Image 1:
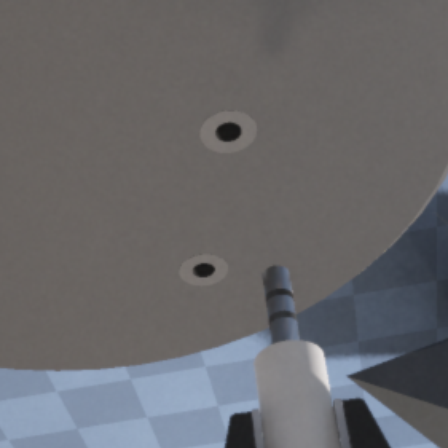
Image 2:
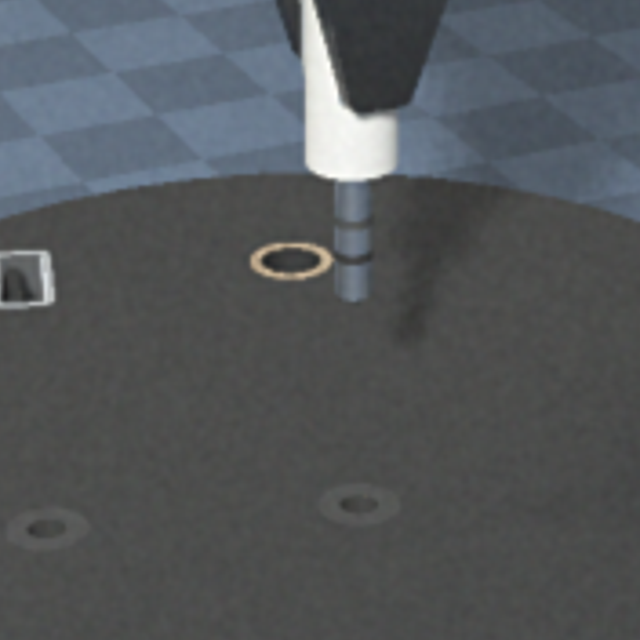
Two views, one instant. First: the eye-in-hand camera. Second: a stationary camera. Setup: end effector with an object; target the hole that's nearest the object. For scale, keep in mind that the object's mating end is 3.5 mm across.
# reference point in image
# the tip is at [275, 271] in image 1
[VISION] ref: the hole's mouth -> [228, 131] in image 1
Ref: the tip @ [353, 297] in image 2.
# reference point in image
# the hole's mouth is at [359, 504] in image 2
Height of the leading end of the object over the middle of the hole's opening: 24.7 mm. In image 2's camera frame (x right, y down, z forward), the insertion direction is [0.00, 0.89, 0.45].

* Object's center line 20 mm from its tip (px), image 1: [295, 402]
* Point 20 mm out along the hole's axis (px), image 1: [242, 239]
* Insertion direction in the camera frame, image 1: [-0.08, -0.81, 0.58]
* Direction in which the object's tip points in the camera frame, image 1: [-0.08, -0.81, 0.58]
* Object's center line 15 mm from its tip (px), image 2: [352, 151]
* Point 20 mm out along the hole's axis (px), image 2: [357, 323]
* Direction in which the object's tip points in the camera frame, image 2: [0.00, 0.89, 0.45]
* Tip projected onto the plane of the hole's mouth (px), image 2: [356, 525]
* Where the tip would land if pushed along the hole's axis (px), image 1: [254, 137]
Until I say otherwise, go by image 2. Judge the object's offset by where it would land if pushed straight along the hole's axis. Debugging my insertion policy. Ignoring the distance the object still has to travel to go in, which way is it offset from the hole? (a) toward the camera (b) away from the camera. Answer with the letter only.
a
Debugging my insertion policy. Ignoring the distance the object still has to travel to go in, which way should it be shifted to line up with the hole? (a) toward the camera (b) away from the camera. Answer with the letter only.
b
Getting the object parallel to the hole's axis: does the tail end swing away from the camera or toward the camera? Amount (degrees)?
0.0 degrees
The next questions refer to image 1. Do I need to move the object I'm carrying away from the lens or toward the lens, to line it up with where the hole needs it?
I need to move it toward the lens.
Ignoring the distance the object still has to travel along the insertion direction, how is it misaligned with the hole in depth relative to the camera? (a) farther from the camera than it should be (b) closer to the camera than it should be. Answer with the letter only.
a
